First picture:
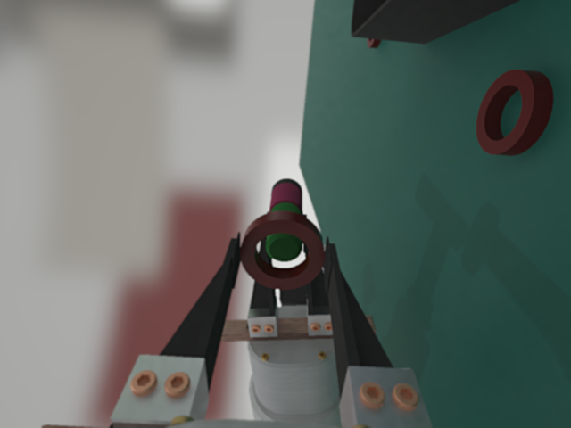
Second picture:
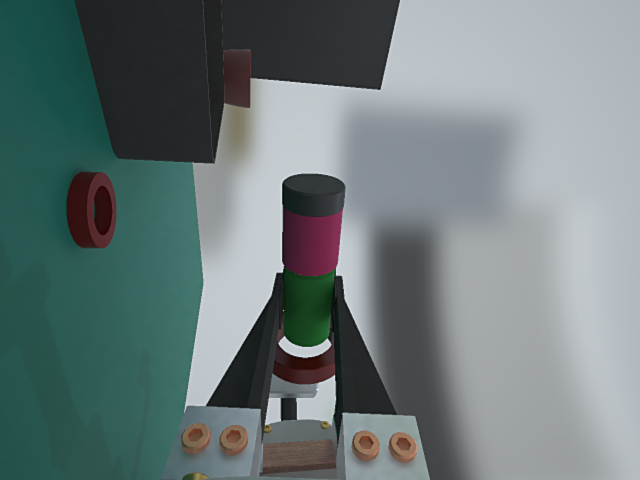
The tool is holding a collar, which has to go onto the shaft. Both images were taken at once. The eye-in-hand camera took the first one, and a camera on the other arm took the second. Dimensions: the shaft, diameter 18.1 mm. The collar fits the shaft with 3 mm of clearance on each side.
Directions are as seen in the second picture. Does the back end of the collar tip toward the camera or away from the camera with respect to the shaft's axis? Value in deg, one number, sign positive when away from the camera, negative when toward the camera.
2
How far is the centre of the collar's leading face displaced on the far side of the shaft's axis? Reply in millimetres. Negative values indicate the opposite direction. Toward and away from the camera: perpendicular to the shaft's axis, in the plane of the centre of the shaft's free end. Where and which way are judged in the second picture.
7.3
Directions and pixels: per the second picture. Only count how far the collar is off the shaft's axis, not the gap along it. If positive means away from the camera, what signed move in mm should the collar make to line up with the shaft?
-7.3 mm
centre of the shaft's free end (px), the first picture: (283, 249)
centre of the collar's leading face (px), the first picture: (283, 246)
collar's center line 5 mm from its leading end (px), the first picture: (282, 252)
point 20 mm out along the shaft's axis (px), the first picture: (282, 277)
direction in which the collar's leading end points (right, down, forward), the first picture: [0.05, -0.47, 0.88]
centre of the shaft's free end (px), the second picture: (306, 334)
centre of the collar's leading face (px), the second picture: (305, 335)
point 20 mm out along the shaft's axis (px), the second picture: (304, 370)
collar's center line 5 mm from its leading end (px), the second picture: (305, 343)
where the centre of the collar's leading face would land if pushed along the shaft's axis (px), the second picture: (305, 322)
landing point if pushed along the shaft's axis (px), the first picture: (283, 237)
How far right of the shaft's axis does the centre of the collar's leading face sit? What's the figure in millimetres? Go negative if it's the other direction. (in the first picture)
-0.5
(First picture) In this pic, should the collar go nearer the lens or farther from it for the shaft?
Farther
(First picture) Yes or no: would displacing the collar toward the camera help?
No
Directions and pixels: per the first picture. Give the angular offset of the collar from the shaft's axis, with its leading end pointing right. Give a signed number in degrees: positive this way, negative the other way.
1
